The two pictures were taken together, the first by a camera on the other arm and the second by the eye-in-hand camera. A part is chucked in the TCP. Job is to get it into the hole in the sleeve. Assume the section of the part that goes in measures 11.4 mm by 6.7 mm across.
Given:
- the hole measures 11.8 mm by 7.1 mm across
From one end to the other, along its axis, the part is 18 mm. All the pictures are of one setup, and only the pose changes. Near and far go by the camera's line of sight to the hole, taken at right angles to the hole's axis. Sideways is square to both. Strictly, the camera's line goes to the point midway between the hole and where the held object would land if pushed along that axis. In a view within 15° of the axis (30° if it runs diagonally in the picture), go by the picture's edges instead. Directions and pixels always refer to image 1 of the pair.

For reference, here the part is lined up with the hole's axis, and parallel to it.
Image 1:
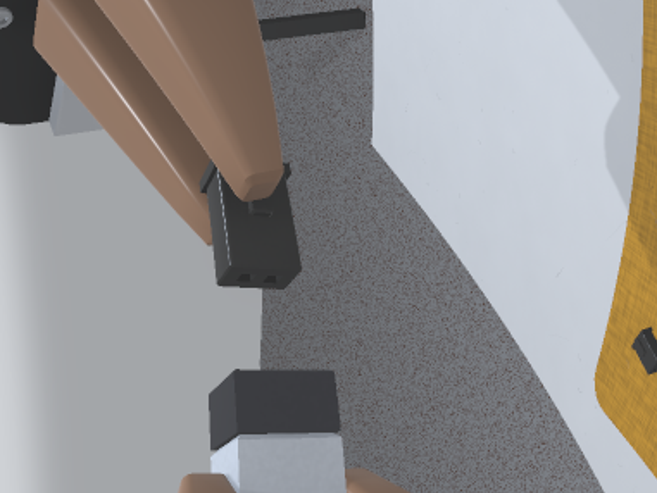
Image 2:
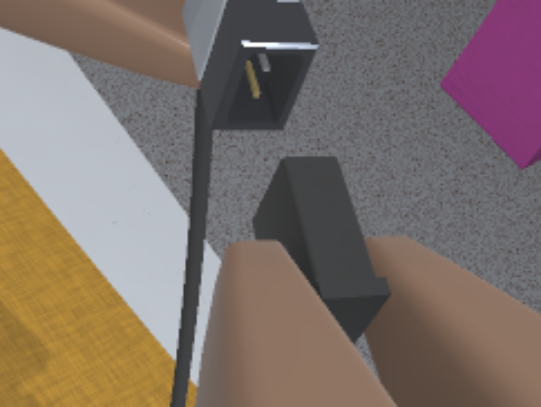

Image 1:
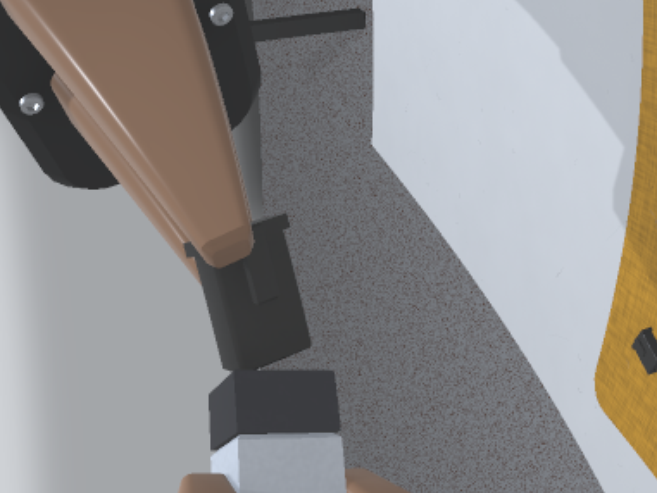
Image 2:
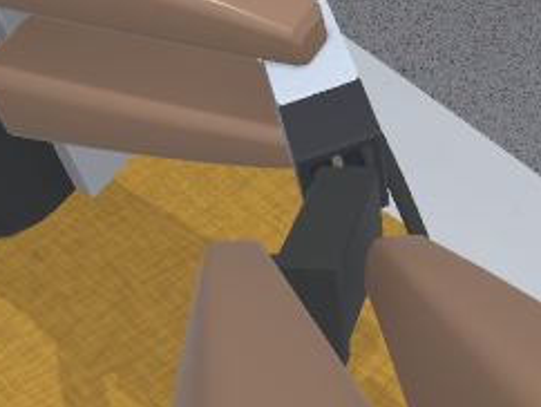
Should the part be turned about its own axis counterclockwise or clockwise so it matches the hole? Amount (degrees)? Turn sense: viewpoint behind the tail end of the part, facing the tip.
0°
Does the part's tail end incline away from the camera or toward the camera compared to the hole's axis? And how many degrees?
toward, 33°
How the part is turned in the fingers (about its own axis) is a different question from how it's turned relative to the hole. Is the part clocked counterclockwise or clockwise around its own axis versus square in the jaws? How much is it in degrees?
counterclockwise, 26°
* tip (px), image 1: (267, 358)

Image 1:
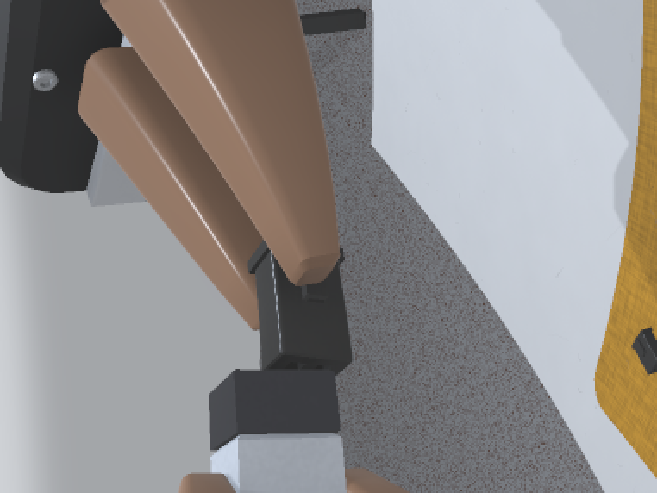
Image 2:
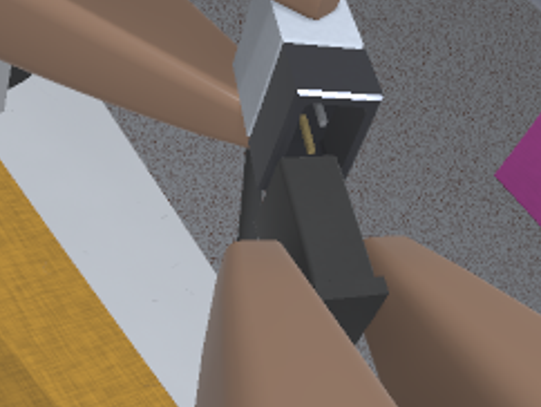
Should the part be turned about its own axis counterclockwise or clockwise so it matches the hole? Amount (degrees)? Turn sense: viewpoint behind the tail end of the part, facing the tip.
clockwise, 3°
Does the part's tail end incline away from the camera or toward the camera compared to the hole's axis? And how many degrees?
away, 6°
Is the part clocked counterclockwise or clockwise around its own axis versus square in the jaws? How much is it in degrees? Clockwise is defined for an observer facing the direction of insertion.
counterclockwise, 3°
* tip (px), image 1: (308, 368)

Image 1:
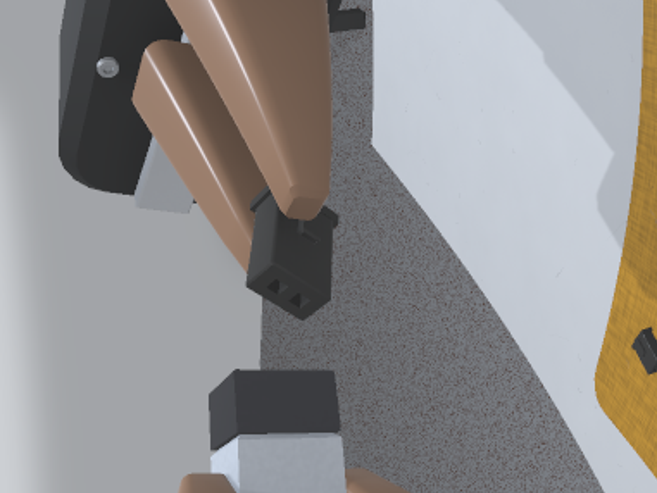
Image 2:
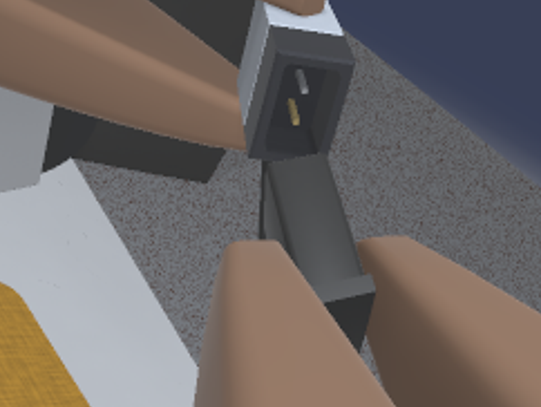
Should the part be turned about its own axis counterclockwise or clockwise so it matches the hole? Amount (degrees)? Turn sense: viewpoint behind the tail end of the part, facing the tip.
clockwise, 17°
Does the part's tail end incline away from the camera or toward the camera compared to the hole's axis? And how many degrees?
away, 19°
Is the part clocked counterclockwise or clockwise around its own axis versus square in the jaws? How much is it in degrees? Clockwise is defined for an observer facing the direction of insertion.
counterclockwise, 17°
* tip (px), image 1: (288, 293)

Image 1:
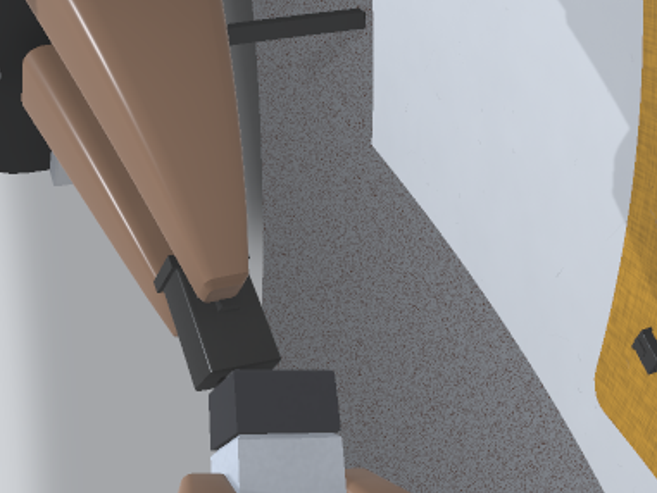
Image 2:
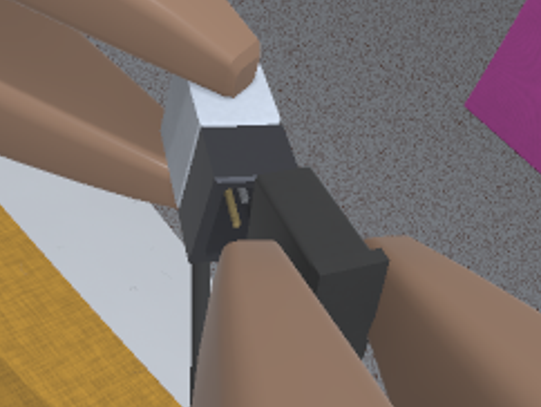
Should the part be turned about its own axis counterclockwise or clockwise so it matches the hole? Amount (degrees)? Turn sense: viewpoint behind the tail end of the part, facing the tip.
clockwise, 4°
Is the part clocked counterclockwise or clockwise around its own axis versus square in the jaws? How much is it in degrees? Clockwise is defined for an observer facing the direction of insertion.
counterclockwise, 8°
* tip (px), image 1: (239, 376)

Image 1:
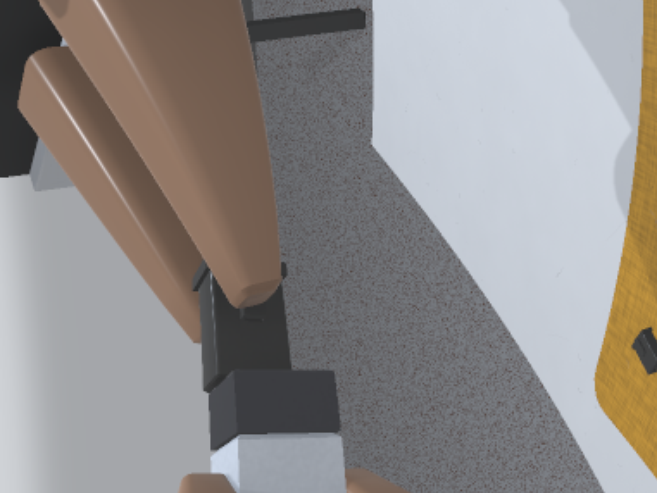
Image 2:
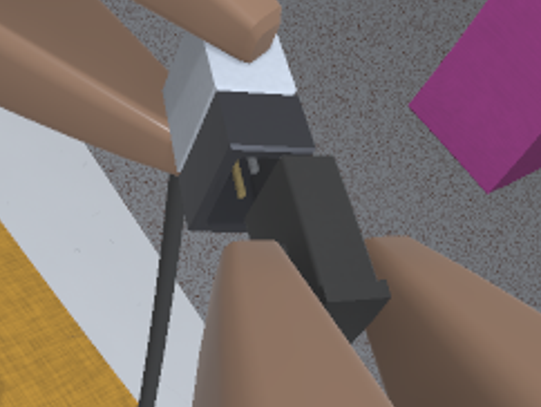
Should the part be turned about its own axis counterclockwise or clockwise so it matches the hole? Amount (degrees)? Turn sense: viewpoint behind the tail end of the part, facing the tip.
0°
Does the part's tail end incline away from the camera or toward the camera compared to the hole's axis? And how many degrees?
away, 3°
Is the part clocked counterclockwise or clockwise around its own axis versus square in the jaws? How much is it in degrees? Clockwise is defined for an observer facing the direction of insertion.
clockwise, 3°
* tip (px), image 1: (247, 386)
